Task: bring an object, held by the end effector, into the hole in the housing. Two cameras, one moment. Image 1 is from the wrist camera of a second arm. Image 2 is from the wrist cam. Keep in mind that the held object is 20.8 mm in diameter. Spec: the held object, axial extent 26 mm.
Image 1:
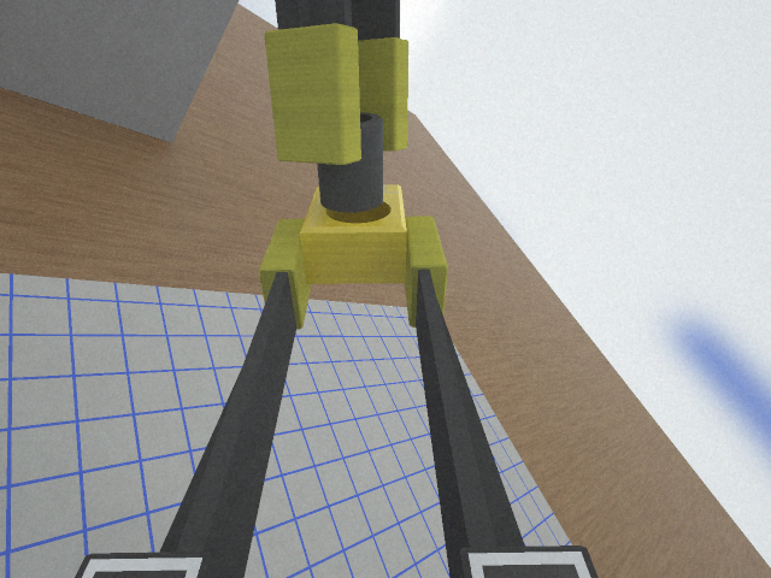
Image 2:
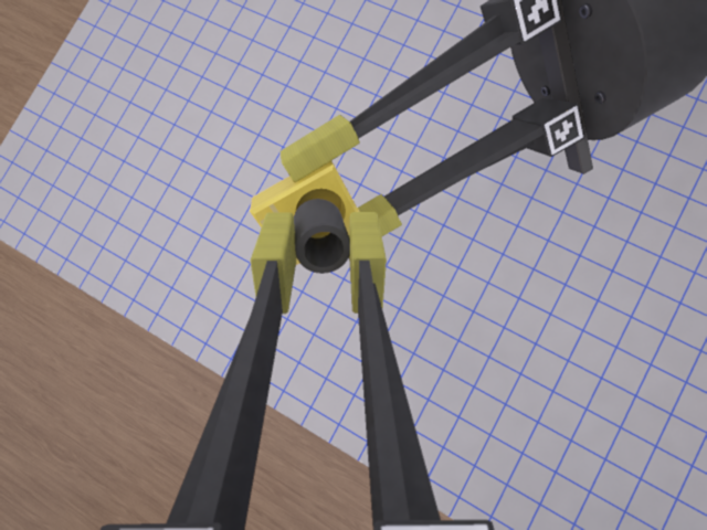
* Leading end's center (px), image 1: (351, 200)
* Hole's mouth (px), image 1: (358, 209)
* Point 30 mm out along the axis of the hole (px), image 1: (354, 112)
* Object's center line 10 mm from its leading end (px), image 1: (350, 170)
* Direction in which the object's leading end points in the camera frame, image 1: [0.02, 0.84, 0.54]
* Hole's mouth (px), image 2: (320, 212)
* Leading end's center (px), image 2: (317, 222)
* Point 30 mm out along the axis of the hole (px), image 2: (328, 244)
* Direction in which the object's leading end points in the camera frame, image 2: [-0.14, -0.48, 0.87]
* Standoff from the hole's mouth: 2.2 mm
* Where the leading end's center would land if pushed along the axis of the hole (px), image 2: (317, 220)
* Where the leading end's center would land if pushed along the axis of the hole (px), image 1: (352, 206)
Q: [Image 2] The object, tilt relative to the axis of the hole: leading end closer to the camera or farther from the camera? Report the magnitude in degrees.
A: 0 deg
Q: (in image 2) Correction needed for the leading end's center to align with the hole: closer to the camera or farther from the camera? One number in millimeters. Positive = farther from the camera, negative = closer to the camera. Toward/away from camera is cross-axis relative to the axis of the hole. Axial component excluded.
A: -3.0
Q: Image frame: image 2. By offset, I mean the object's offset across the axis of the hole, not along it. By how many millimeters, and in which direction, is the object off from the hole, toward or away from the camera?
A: 3.0 mm away from the camera
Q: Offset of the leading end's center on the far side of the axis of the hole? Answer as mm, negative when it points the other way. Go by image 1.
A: 3.0
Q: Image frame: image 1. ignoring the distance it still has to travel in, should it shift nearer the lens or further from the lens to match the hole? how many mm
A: nearer the lens, 3.0 mm
